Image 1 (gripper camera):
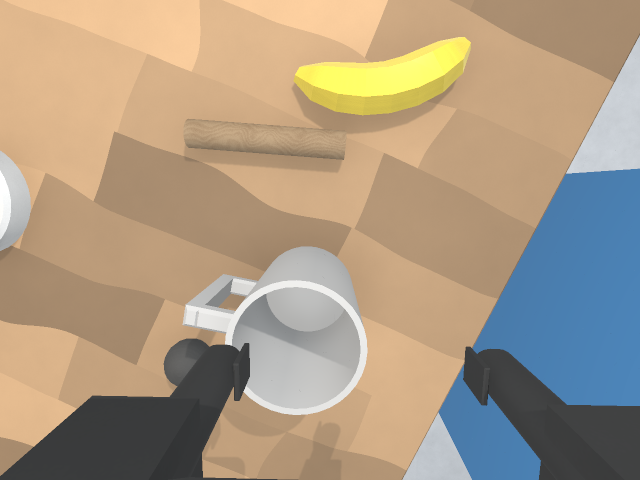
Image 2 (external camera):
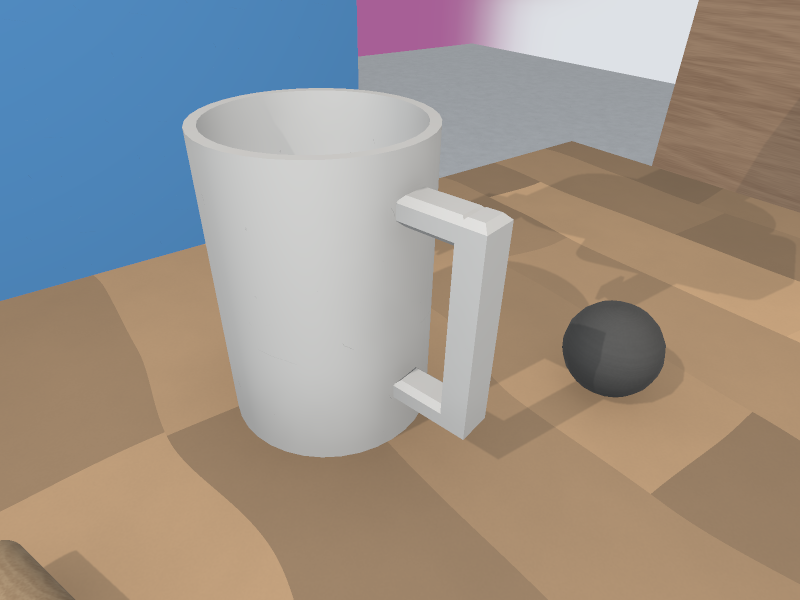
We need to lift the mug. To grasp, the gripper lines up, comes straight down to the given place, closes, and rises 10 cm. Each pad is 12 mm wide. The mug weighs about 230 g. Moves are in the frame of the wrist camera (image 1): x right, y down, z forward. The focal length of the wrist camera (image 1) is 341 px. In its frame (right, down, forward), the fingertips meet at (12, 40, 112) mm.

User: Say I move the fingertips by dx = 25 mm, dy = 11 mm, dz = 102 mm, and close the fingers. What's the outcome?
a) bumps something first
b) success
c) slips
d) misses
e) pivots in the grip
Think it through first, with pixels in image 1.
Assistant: Open fingertips: (323, 319) and (435, 321)
Their height above the table: 62 mm
Way in: clear.
The fingers overlap it by 41 mm from their tips.
Width at the pads: 3 mm
Once gripped, the pads press on it head-on.
Weight: about 230 g
Center of mass: (294, 308), 41 mm horizontally from the middle of where it's gripped
The pads can hold that.
Answer: b

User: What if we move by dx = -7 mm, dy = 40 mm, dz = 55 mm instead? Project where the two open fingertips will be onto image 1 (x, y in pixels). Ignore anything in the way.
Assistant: (258, 401) and (401, 404)

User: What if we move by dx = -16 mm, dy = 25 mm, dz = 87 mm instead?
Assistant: (253, 349) and (373, 351)
